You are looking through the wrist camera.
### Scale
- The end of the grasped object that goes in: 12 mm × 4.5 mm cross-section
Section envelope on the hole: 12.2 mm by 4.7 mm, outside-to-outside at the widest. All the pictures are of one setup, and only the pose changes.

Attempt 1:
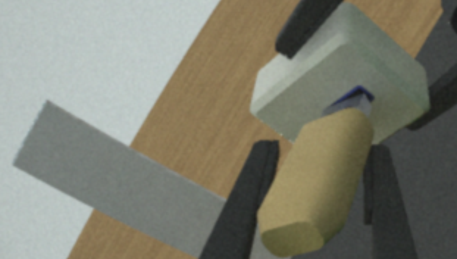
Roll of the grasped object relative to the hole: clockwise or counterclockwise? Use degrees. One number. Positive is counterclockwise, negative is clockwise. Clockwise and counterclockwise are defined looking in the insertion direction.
-14
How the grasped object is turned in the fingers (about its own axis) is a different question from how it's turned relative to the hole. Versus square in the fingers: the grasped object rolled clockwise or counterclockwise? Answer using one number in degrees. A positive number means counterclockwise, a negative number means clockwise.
30
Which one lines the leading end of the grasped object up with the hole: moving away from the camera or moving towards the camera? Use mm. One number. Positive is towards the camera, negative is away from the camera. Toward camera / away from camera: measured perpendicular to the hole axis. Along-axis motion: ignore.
0.0
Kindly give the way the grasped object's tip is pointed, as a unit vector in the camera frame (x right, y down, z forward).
[0.22, -0.51, 0.83]

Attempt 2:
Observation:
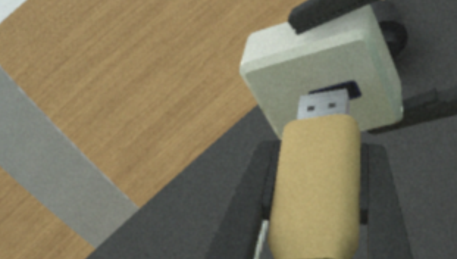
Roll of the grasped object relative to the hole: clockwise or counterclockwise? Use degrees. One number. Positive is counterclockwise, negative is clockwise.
-8
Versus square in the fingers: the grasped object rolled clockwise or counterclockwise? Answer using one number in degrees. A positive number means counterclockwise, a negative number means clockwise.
13
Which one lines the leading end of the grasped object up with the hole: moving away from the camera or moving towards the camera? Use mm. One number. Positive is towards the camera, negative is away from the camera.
-5.7
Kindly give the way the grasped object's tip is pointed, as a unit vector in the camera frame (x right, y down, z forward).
[0.03, -0.68, 0.73]

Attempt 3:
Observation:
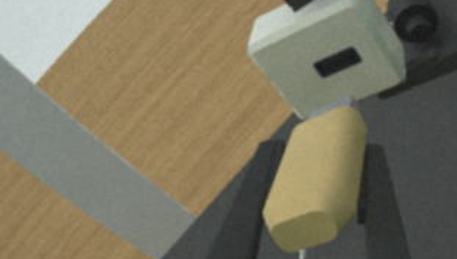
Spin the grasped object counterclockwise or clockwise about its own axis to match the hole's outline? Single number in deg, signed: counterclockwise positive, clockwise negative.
1
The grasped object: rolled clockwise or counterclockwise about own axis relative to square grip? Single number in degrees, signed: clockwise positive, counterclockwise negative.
-29
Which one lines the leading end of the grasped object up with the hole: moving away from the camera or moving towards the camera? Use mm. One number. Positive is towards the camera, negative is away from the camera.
-1.7
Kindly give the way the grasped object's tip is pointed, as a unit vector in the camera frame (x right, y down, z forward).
[0.11, -0.46, 0.88]

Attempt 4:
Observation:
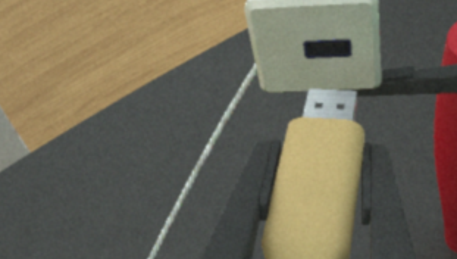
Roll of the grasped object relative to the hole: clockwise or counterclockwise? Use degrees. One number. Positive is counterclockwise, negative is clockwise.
-2
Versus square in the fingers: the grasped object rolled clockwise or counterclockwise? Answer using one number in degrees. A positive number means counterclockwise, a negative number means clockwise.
4
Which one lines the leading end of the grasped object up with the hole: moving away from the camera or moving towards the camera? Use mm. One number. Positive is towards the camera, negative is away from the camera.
-3.8
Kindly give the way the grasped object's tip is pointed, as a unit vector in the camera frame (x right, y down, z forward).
[0.12, -0.75, 0.66]

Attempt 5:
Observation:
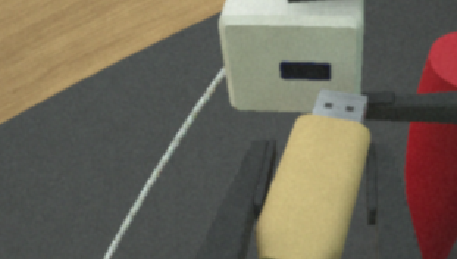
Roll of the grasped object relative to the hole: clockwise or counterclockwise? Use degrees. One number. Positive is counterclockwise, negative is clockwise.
0
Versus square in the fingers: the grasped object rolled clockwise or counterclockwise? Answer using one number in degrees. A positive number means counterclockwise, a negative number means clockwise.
0
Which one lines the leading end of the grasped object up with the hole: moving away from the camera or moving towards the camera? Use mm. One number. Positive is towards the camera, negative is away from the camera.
-1.7
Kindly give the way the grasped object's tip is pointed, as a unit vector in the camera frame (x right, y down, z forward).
[0.21, -0.69, 0.69]

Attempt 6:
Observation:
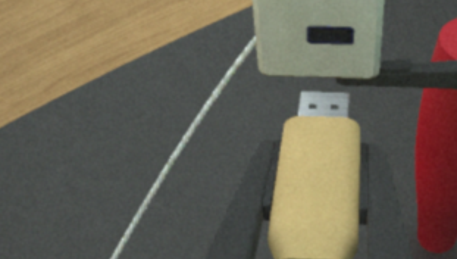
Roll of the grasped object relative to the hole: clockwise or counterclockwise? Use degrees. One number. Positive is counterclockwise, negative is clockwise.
0
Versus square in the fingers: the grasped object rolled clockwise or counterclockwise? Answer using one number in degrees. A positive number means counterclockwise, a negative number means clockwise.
0
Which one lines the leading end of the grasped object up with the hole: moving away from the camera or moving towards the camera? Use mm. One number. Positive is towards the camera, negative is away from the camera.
0.0
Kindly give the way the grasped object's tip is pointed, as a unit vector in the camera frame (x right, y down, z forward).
[0.03, -0.68, 0.73]

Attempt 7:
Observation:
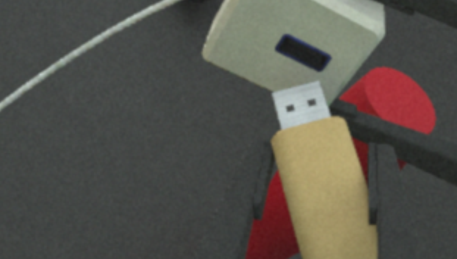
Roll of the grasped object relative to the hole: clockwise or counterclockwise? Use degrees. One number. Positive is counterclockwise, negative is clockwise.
35
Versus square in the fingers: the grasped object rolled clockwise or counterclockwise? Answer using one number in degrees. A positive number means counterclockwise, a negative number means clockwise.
2
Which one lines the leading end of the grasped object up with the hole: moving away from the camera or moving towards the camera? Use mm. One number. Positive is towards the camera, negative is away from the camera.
5.3
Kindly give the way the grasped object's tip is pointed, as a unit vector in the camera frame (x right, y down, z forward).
[-0.28, -0.84, 0.46]

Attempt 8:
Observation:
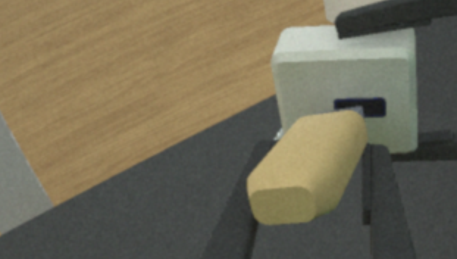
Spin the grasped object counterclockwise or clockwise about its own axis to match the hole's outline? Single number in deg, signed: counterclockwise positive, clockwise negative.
-9
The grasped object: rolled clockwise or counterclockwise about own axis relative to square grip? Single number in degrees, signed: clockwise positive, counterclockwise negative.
-14
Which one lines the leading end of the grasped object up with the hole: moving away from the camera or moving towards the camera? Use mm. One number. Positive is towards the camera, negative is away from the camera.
0.6
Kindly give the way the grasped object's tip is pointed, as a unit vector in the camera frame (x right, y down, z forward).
[0.21, -0.32, 0.92]
